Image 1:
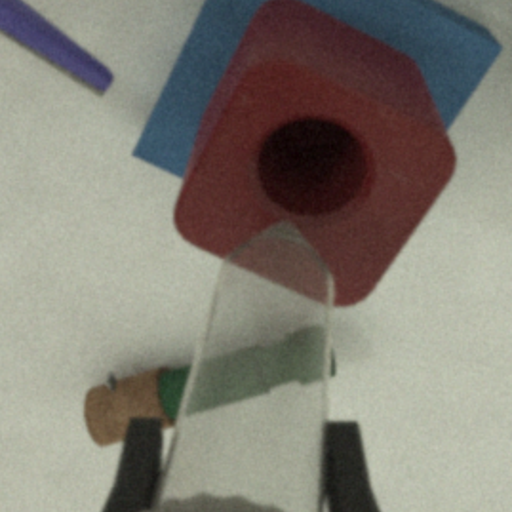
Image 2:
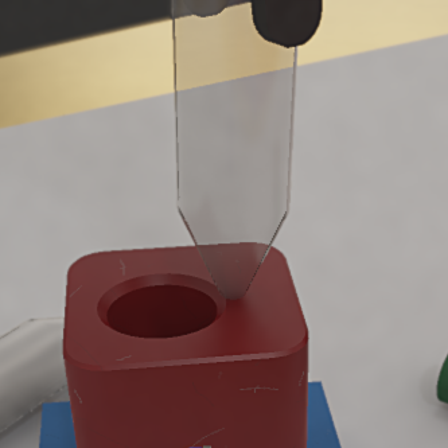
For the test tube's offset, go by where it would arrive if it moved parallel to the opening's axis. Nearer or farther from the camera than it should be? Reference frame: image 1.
farther
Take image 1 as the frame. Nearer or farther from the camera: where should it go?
nearer
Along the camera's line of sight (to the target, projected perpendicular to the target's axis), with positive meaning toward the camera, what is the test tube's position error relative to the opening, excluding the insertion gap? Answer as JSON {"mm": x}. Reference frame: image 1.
{"mm": -13.6}
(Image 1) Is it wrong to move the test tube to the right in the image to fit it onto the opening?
No
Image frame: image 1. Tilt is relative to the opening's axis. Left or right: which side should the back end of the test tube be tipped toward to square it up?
Right
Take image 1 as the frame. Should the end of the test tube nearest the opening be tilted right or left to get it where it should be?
left
